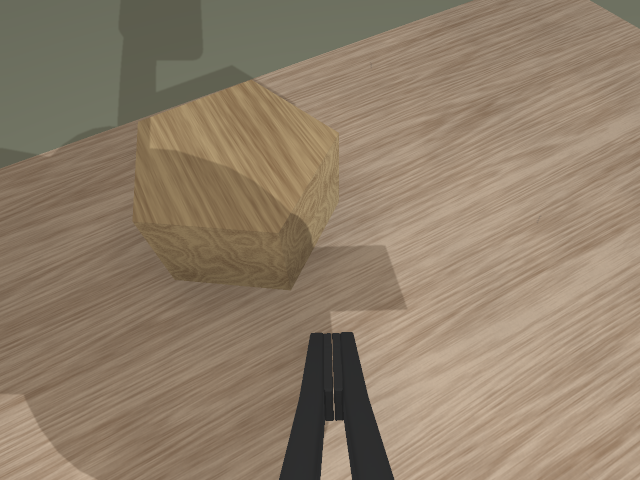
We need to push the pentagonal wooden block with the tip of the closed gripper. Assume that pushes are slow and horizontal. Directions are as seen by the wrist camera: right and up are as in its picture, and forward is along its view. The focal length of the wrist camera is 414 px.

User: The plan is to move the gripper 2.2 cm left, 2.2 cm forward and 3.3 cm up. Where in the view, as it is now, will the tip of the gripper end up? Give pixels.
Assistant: [272, 243]

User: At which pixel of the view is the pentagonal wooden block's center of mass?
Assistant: [239, 188]

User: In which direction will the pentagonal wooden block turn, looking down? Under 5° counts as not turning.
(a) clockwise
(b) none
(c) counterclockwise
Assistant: b
